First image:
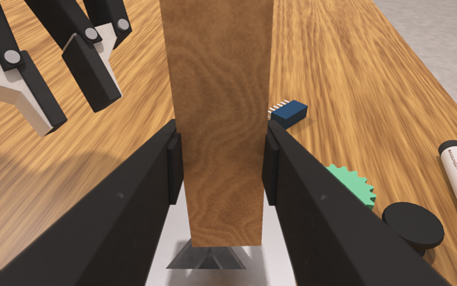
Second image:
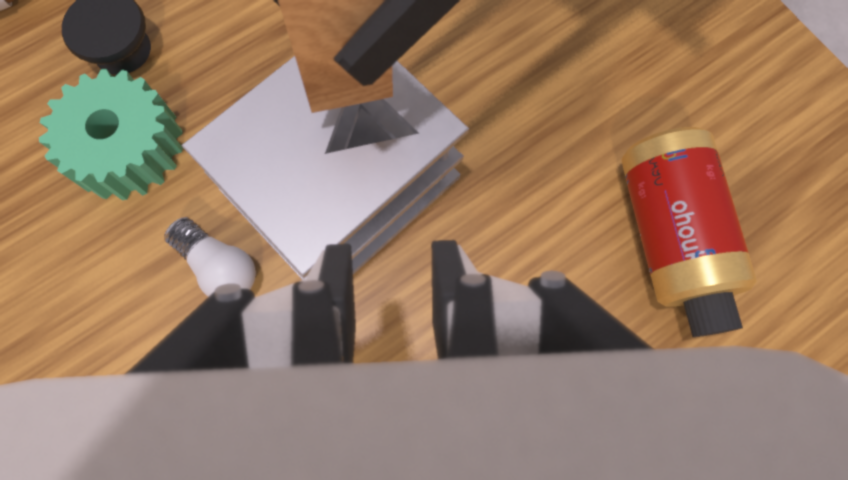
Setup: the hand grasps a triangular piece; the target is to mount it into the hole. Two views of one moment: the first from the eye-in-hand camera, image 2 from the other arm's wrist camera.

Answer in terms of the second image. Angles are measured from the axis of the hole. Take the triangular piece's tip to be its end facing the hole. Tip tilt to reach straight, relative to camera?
2.0° toward the camera.
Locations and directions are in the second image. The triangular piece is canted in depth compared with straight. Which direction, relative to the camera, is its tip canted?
Away from the camera
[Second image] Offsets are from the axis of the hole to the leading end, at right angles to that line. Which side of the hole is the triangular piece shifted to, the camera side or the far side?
The far side, 6.5 mm.
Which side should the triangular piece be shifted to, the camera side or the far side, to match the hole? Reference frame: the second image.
The camera side, 6.5 mm.
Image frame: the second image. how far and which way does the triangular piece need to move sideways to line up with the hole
3.7 mm right
